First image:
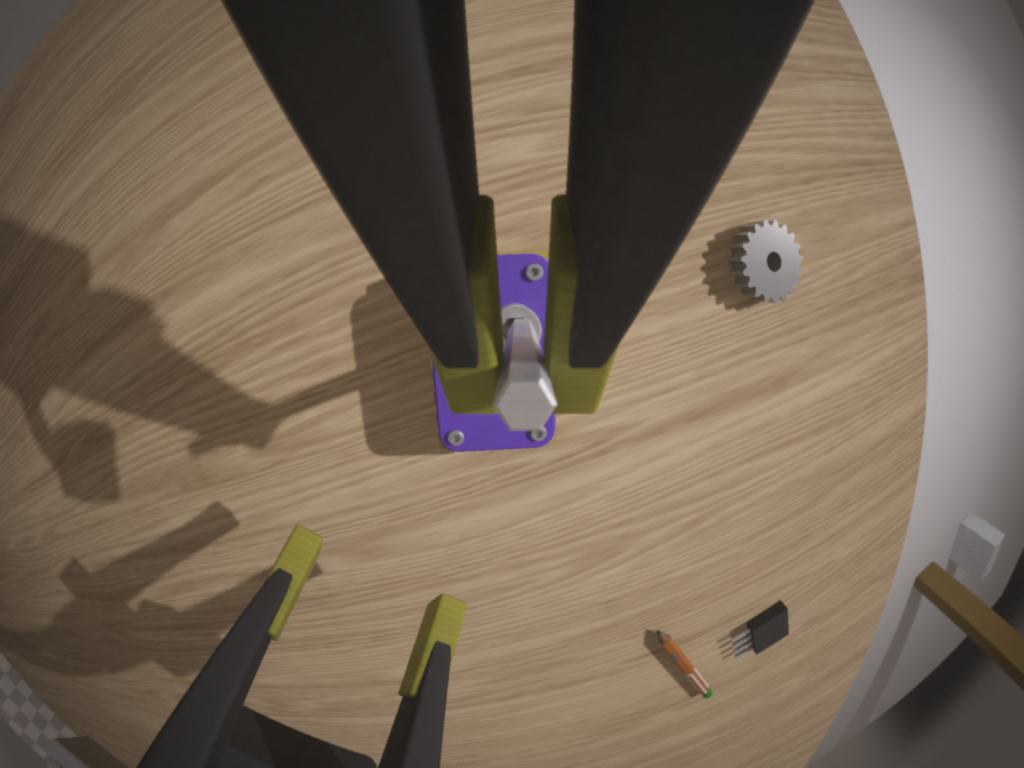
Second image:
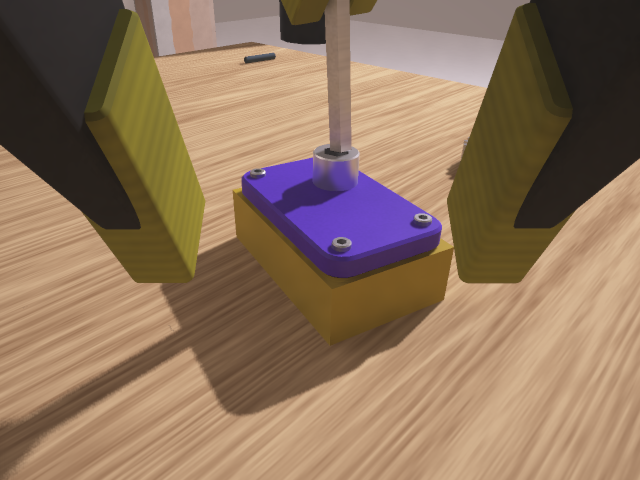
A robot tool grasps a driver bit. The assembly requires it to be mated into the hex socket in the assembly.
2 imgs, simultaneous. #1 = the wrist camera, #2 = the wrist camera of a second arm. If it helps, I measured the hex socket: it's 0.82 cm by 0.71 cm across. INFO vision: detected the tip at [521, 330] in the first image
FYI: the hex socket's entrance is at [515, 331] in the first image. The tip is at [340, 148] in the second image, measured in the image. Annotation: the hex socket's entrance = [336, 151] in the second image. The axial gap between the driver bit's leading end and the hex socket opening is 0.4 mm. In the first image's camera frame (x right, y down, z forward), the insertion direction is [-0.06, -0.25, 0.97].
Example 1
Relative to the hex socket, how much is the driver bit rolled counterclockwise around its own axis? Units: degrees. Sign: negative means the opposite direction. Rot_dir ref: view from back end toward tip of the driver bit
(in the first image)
-1.8
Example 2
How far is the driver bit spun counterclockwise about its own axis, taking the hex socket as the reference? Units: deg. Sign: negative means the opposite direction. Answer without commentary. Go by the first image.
-1.8
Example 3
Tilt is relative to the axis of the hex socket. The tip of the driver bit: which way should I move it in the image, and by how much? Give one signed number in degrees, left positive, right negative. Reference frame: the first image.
4.5°
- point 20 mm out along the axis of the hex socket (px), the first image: [521, 343]
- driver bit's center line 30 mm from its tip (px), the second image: [337, 42]
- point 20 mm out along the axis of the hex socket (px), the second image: [338, 82]
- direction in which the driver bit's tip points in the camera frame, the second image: [0.06, 0.82, 0.56]
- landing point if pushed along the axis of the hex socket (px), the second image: [340, 150]
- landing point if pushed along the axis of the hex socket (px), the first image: [521, 330]
